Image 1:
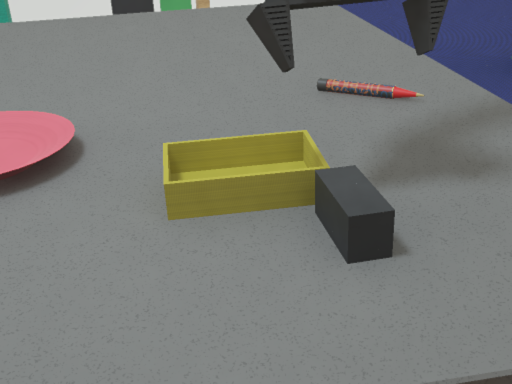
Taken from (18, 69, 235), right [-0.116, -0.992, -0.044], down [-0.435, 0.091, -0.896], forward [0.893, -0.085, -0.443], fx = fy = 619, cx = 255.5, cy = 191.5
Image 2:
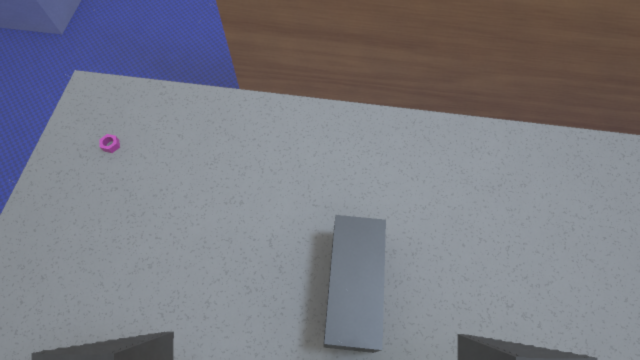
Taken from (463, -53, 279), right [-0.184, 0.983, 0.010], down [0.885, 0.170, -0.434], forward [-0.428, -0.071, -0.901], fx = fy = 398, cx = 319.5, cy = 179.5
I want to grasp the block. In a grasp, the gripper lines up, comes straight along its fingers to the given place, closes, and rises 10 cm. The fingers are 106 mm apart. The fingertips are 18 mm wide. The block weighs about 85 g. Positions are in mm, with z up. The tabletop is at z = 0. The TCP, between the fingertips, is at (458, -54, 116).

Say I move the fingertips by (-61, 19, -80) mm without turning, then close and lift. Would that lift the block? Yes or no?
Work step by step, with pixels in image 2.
Open fingertips: (278, 259) and (449, 261)
Their height above the table: 36 mm
Way in: clear.
The fingers overlap it by 5 mm from their tips.
Width at the pads: 33 mm
Once gripped, the pads press on it about 10° from head-on.
Weight: about 85 g
Center of mass: (354, 283)
The pads can hold that.
Answer: Yes
